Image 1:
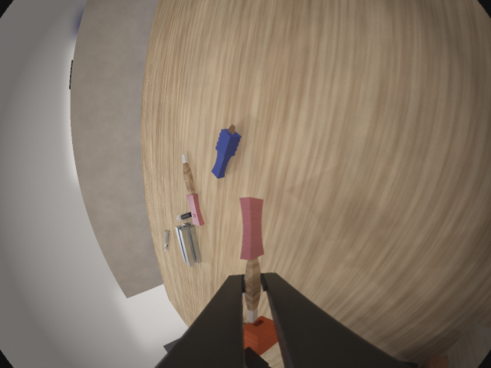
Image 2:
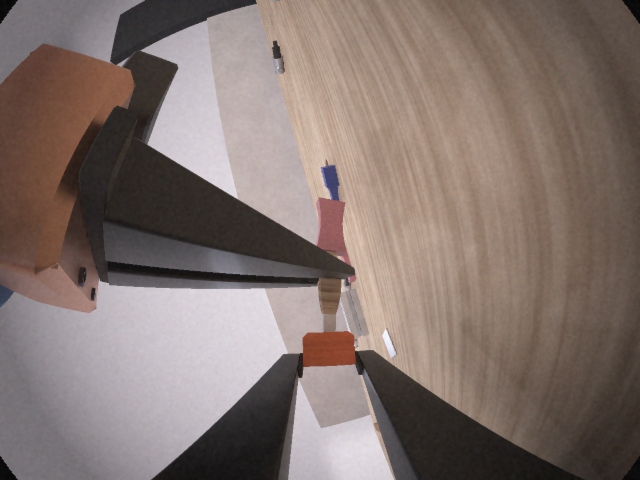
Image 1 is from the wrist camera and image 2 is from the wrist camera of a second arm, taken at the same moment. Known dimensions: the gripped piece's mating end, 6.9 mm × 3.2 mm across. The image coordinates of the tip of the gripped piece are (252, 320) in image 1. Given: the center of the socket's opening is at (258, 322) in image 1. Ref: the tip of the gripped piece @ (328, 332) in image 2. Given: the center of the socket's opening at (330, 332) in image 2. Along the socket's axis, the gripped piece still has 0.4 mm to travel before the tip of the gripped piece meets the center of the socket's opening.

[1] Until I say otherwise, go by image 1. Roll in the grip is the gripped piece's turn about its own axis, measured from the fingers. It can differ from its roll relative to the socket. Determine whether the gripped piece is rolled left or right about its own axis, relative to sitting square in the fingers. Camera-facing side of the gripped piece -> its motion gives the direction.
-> Left
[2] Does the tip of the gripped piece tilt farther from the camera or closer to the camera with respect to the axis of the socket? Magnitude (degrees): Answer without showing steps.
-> Closer, 4°
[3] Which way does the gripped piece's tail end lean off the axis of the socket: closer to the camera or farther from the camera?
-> Farther
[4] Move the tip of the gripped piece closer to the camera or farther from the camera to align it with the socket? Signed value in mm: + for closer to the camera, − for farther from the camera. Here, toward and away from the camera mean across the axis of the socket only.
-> 2.3
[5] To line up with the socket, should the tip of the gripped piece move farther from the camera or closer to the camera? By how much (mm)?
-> Closer, 2.3 mm
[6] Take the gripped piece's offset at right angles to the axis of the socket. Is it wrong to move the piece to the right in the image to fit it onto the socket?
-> No
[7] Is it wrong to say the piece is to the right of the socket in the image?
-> Yes
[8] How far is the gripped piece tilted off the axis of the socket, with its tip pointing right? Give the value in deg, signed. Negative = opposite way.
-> -1
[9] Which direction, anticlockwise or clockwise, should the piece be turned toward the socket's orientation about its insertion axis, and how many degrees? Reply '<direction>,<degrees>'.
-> clockwise,15
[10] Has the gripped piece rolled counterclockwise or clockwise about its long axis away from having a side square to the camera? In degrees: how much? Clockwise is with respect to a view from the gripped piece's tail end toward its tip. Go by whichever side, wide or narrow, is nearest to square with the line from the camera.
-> Unclear from this view: somewhere between 52° clockwise and 12° clockwise. A closer look or another angle would help.
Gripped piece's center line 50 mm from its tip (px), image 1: (252, 250)
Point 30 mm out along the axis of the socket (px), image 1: (257, 284)
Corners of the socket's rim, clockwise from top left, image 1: (251, 324), (259, 319), (264, 321), (256, 326)
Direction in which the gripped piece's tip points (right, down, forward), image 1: [0.01, 0.98, -0.18]
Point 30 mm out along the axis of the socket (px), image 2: (327, 277)
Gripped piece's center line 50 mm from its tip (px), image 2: (330, 246)
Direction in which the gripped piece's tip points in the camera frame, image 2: [-0.03, 0.90, -0.43]
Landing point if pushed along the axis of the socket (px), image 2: (328, 332)
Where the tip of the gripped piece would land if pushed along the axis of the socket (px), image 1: (253, 321)
